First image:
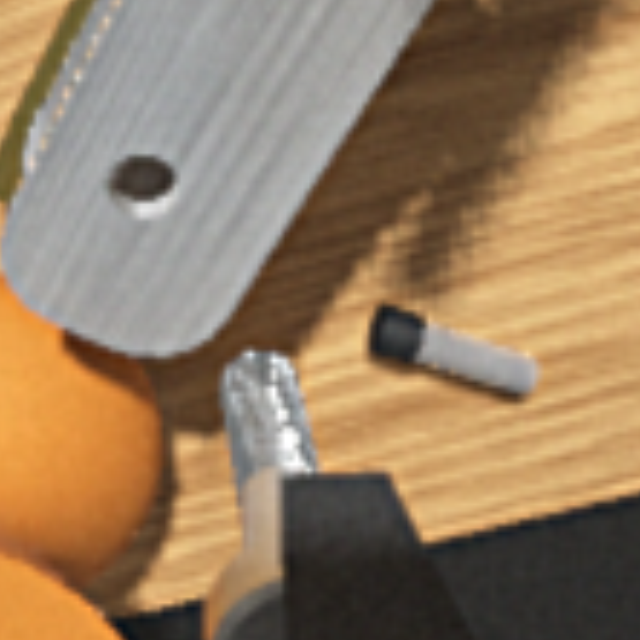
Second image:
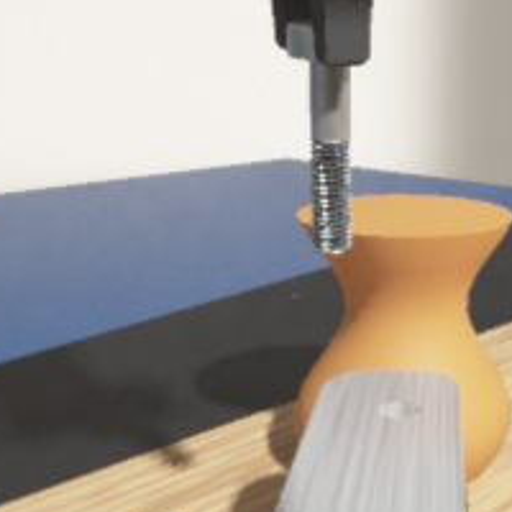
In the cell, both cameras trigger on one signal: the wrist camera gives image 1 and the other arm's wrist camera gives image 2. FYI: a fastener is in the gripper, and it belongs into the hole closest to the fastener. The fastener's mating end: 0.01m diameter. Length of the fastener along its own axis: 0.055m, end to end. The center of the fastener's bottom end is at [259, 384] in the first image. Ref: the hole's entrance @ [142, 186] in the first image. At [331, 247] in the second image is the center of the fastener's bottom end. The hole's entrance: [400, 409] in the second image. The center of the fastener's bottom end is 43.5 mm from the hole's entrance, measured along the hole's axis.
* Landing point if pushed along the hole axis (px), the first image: [247, 230]
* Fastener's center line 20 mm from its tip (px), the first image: [275, 465]
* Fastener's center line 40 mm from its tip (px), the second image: [329, 88]

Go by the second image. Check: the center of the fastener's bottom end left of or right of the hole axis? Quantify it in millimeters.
Left, 17.4 mm

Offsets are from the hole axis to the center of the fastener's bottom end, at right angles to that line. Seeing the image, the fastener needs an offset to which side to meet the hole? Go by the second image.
The right

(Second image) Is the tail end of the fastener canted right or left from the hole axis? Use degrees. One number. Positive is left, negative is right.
0
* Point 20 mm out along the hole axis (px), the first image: [138, 246]
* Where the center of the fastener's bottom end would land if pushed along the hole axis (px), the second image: [331, 411]

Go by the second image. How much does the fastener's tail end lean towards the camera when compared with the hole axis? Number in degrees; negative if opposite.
+6

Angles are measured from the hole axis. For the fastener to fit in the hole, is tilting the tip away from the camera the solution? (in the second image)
No

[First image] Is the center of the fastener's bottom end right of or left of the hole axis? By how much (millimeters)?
Right, 15.8 mm

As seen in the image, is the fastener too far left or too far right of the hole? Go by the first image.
Too far right
